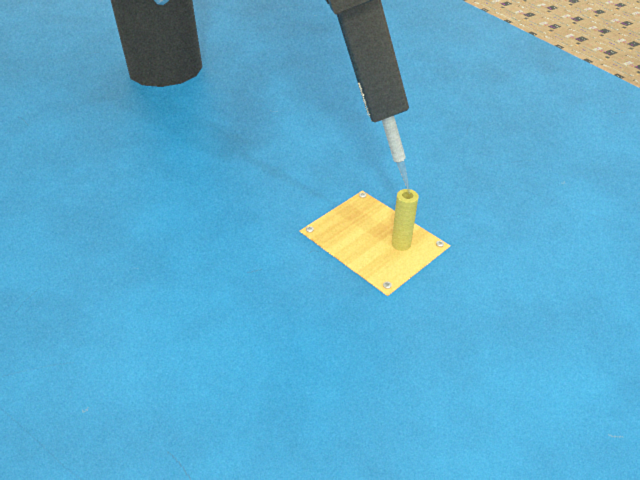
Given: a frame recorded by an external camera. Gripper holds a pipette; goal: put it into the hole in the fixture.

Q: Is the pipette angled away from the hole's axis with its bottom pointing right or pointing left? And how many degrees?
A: right, 20°

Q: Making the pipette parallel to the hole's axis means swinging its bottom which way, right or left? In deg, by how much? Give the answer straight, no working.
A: left, 20°

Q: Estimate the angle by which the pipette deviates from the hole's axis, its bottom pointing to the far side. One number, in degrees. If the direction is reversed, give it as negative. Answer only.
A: -5

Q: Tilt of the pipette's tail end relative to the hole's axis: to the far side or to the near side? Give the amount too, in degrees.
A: far side, 5°

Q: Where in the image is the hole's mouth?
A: [407, 195]

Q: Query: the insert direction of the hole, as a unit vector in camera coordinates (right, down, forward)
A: [0.00, 0.72, 0.69]

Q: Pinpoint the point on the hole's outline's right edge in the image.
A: [413, 195]

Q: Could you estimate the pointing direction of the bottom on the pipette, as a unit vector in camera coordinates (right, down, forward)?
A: [0.32, 0.77, 0.55]

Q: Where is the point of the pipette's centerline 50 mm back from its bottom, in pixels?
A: [390, 127]

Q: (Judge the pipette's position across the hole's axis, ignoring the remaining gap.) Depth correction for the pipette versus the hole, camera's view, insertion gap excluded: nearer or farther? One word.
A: nearer

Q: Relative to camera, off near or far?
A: Far

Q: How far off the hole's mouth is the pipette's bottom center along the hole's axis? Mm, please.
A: 0 mm

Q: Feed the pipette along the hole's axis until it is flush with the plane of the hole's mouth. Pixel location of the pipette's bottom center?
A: [409, 193]

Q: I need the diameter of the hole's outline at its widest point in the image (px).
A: 11 px

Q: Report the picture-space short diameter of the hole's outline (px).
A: 7 px

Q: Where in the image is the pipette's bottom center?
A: [409, 193]
